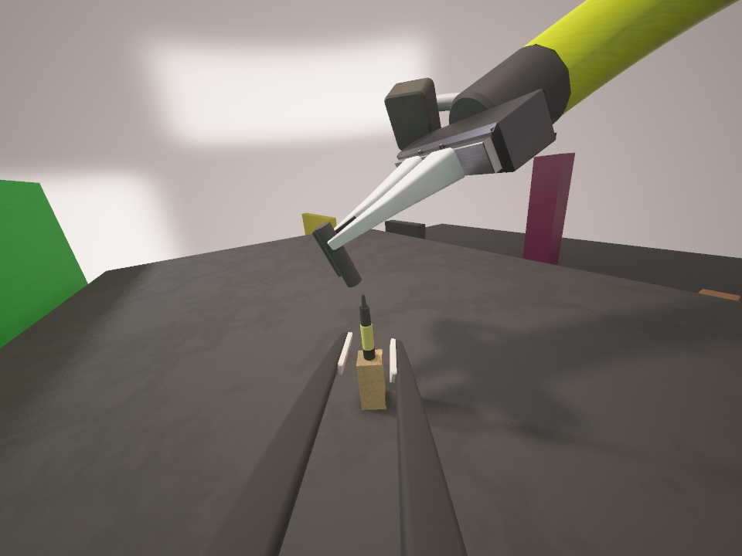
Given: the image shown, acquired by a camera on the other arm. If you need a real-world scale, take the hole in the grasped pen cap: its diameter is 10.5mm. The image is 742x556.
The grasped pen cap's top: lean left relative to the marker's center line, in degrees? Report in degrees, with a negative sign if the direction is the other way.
21.3
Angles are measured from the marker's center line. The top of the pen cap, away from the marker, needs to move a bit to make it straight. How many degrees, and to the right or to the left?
21.3° to the right
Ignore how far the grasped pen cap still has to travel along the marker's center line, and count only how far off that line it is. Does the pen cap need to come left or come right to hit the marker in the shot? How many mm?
Right, 6 mm
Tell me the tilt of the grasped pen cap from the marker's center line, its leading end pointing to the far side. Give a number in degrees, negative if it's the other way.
5.0
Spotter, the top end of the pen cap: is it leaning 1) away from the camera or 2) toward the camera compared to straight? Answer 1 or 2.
2
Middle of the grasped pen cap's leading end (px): [354, 282]
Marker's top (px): [362, 295]
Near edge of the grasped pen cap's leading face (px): [355, 286]
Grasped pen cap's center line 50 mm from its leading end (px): [324, 230]
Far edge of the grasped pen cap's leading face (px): [354, 279]
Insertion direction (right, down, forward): [0.09, 0.94, 0.34]
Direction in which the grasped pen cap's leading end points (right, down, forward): [0.44, 0.80, 0.41]
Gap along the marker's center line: 12 mm
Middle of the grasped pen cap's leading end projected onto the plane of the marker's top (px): [356, 295]
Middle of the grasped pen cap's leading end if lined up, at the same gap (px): [361, 282]
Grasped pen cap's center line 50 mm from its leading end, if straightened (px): [347, 222]
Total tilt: 21.9°
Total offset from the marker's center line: 6 mm
